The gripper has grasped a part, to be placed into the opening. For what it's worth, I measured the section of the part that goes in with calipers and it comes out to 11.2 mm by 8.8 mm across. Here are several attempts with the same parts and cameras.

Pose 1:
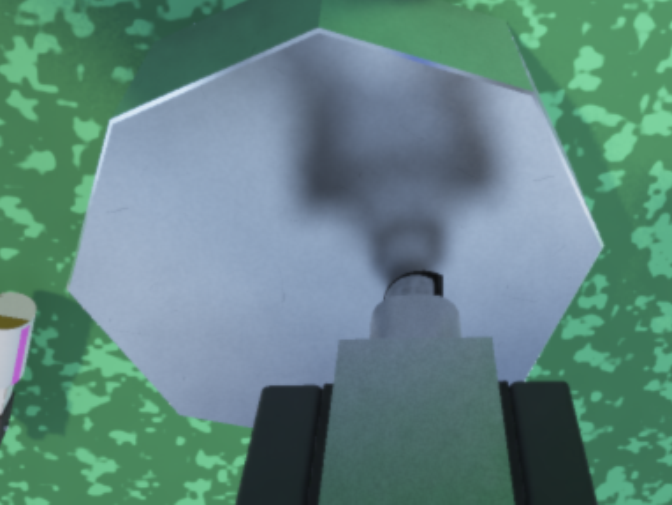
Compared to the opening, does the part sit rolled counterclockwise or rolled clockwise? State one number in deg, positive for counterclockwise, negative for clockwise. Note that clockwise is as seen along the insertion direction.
-2
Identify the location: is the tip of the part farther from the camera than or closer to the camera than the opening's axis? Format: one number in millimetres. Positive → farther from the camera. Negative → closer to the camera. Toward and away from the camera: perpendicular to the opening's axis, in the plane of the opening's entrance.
-2.2
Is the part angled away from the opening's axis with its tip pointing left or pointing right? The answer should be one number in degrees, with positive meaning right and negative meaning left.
3

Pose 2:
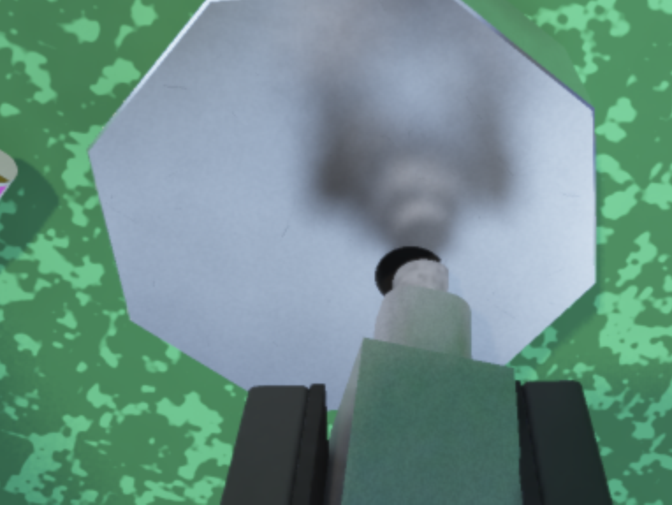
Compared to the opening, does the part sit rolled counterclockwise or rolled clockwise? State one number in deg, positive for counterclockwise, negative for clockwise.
3
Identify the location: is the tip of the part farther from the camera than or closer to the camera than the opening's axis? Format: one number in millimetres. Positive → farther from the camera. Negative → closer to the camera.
-3.5
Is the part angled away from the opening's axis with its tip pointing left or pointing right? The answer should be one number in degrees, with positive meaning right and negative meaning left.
4

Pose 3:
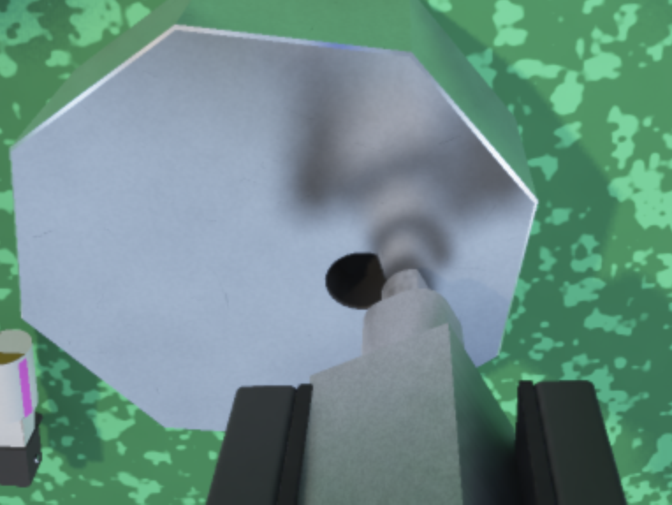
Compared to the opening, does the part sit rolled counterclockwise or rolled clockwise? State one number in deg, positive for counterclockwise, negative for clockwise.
11
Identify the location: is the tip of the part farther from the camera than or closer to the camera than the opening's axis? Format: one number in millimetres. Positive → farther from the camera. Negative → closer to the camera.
0.9
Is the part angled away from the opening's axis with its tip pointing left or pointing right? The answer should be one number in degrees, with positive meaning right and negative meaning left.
0

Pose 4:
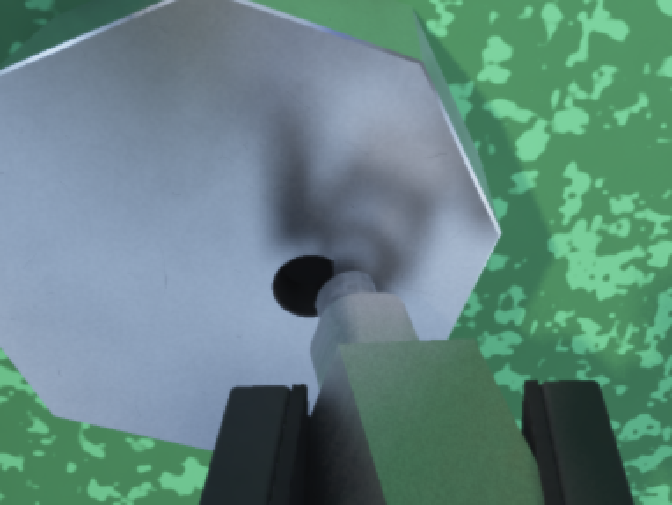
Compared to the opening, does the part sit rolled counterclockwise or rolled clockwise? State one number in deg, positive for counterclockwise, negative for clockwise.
-19
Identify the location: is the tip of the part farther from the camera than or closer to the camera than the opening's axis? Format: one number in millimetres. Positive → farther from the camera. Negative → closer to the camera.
0.6
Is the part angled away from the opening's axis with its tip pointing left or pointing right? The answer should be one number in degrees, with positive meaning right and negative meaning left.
-16

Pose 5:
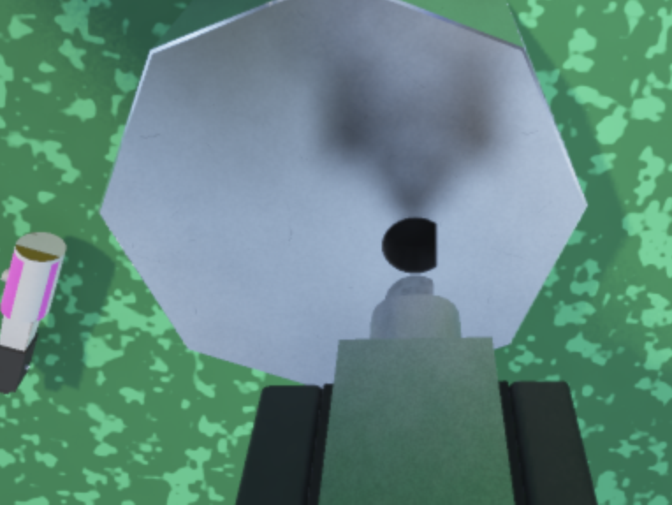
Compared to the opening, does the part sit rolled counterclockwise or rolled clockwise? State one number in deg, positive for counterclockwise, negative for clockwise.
0
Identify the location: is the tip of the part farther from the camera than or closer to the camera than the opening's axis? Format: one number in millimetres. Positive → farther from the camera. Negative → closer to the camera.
0.0
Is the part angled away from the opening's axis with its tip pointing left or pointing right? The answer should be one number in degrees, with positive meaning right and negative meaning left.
0

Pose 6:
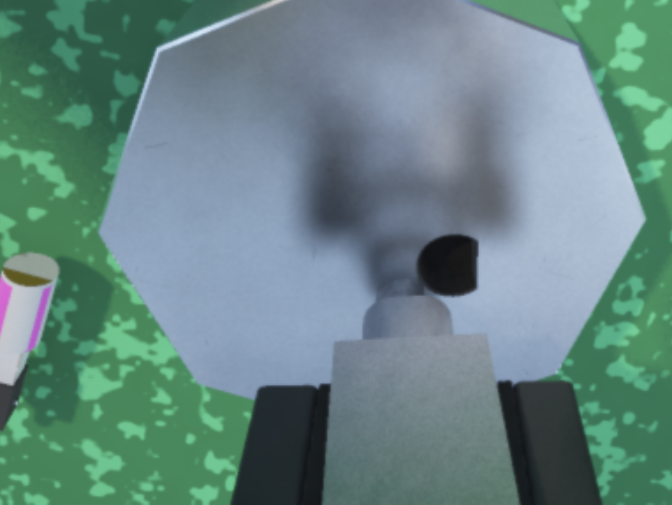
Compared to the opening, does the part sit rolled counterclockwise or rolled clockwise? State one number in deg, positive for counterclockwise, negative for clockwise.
0
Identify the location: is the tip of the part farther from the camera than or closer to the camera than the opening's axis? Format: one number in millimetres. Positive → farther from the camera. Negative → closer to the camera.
7.0
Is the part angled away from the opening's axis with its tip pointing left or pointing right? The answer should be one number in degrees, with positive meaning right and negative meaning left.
-2

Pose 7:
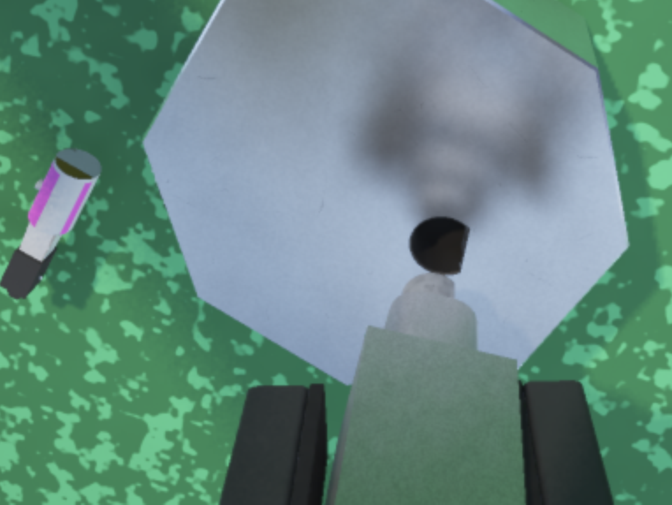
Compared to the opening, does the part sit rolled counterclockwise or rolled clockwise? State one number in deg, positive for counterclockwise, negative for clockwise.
-3
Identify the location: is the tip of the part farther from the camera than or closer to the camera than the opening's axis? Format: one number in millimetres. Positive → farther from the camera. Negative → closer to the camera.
2.4
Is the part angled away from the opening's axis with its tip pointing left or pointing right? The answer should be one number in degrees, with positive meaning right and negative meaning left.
-3

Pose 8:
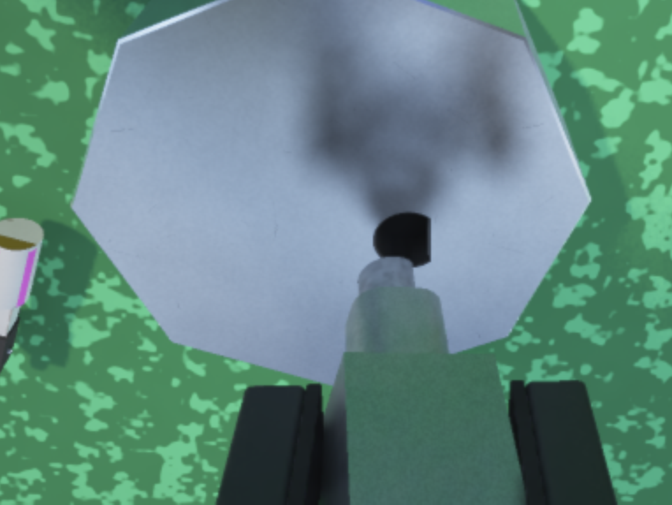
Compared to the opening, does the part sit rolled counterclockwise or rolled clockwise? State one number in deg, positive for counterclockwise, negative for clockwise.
-13
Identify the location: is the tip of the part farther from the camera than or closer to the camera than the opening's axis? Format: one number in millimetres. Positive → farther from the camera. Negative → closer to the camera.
-0.3
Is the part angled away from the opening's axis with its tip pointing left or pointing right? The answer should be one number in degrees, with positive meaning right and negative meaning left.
-7
